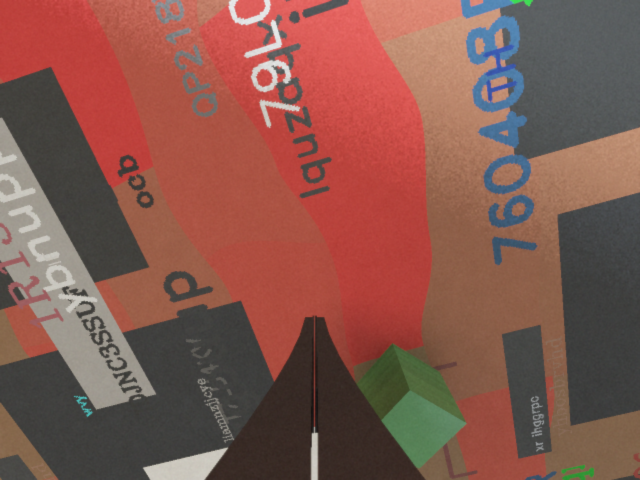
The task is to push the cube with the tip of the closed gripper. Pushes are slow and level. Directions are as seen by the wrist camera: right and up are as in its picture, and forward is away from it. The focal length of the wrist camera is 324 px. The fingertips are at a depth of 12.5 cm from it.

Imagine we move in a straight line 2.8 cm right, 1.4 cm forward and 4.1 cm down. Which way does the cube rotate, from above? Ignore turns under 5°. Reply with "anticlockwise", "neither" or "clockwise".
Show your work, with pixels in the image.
The push goes from (314, 333) to (379, 420).
In the image, it goes mostly down.
The center of mass is at (405, 402). Projected to the push's height, it's at (410, 417).
The push's line passes left of the center of mass.
Pushing down, left of the center of mass, turns it counterclockwise.
Answer: anticlockwise

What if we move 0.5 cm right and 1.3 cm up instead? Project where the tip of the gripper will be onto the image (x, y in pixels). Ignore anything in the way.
(328, 299)

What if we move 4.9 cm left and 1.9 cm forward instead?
(203, 321)
